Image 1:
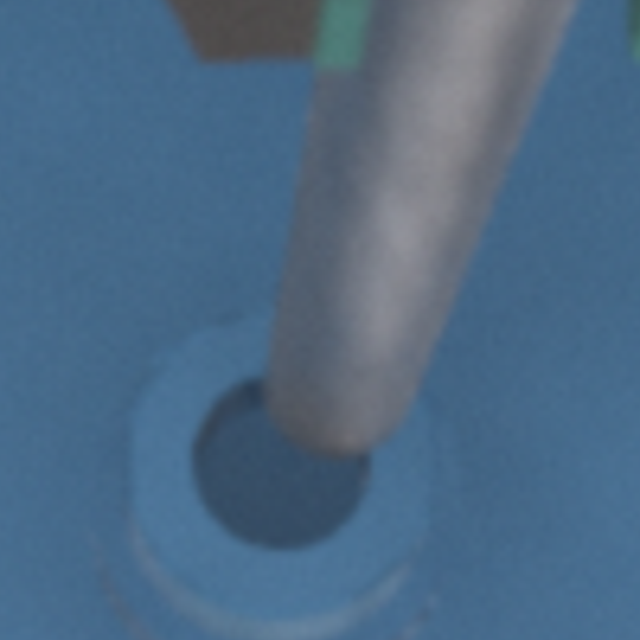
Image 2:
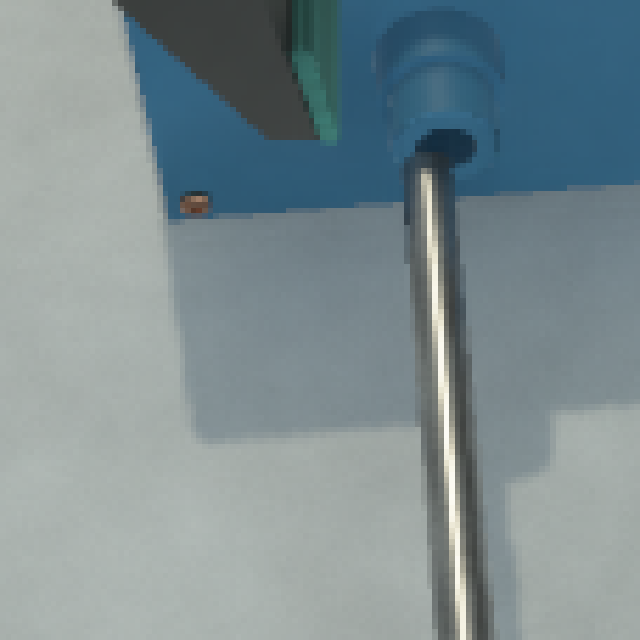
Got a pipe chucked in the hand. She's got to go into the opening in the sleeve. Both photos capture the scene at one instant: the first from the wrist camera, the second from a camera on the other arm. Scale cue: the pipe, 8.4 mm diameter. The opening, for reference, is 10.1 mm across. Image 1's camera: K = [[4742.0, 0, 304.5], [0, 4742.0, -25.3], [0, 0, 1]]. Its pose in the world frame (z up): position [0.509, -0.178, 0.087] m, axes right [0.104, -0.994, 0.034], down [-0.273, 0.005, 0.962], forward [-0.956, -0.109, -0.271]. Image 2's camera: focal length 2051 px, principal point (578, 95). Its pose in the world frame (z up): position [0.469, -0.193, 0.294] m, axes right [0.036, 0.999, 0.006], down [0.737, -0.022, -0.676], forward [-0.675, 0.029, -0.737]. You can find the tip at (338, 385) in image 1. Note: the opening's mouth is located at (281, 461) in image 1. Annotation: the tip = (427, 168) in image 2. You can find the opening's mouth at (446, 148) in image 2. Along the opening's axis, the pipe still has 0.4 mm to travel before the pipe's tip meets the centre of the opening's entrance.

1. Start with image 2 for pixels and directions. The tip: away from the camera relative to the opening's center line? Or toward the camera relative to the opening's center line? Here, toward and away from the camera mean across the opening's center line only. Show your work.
Tip at (427, 168), opening at (446, 148)
Gap along the axis ≈ 0.4 mm
Pushed straight in, it lands at (427, 166)
Its miss has a component of 16.4 px away from the camera
Scale that way ≈ 3.98 px/mm
Offset = 16.4 / 3.98 = 4.1 mm
So: Away
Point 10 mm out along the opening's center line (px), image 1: (286, 429)
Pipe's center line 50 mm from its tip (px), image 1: (378, 243)
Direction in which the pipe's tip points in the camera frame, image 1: [-0.03, 0.22, 0.98]
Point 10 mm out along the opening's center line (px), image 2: (450, 195)
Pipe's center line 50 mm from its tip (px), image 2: (447, 411)
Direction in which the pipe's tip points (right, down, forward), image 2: [-0.11, -0.69, 0.71]
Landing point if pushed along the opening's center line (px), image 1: (337, 387)
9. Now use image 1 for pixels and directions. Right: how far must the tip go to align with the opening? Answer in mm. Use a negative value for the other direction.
-3.2
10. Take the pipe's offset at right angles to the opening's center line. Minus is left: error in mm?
3.2 mm
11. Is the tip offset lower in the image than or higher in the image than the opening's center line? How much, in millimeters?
Higher, 4.3 mm
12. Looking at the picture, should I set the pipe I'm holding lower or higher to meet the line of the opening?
lower
